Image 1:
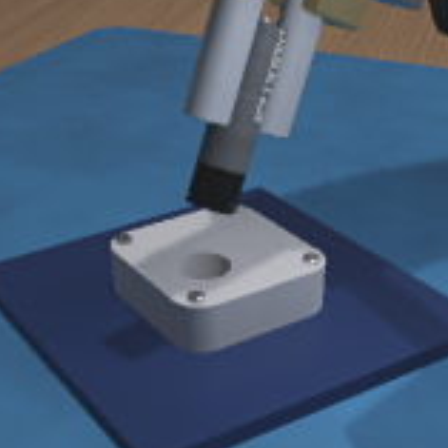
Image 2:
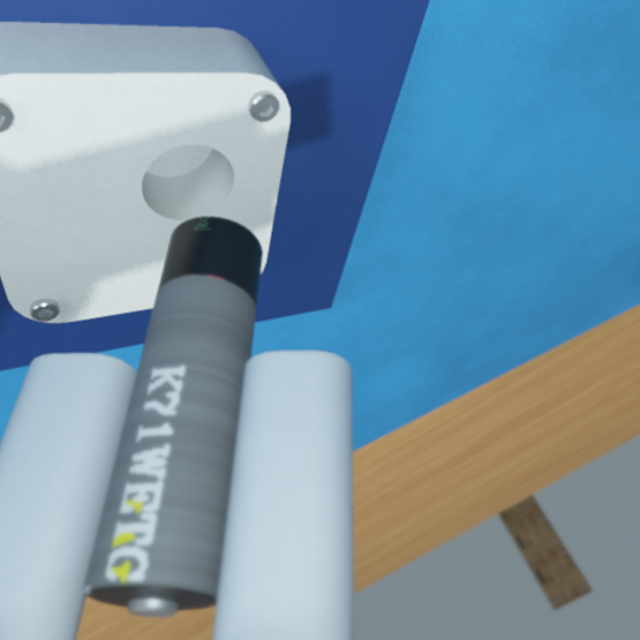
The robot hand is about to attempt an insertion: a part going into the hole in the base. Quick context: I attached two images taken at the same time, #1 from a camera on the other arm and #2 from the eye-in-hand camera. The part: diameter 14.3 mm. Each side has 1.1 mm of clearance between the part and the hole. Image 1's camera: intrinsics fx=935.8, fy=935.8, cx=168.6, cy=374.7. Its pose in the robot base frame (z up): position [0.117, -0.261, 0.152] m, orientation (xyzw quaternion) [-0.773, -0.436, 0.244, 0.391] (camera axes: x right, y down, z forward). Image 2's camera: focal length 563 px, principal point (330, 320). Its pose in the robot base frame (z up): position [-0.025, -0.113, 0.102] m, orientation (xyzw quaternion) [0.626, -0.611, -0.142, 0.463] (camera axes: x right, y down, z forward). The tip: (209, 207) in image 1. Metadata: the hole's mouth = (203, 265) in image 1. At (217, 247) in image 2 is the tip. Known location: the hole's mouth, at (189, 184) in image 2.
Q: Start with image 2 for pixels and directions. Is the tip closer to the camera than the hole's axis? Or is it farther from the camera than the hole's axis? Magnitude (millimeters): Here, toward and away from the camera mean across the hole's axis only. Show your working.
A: Image 2: tip at (217, 247), hole at (189, 184)
Image 1: tip at (209, 207), hole at (203, 265)
Let g be the gap along the axis, d the offset away from image 2's camera, and s the offset to the right in image 2
s ≈ 0.3 mm
In image 2 it looks 10.3 mm out along the axis: 0.64 g + 0.76 d = 10.3
In image 1 it looks 2.1 mm across the axis (right is positive): -0.77 d - 0.64 s = 2.1
Solving: g = 19.6 mm, d = -3.0 mm
Answer: 3.0 mm closer

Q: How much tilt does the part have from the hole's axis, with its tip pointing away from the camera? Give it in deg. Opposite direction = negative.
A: 3

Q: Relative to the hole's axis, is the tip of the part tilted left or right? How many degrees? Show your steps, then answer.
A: Tip at (217, 247)
50 mm back along its center line: (154, 600)
If it were straight, that would be at (345, 561)
The difference has a component of 192.6 px left
At about 9.67 px/mm, that's 192.6 / 9.67 = 19.9 mm
Its tail end leans asin(19.9 / 50) = 23° that way, so its tip points right
Answer: 23° right
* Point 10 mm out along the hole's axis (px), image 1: (202, 234)
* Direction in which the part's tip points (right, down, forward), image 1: [-0.26, 0.91, 0.31]
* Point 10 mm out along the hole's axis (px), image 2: (204, 221)
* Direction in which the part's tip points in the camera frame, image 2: [0.01, -0.81, 0.58]
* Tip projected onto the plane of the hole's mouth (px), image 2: (186, 171)
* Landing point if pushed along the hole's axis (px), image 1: (210, 269)
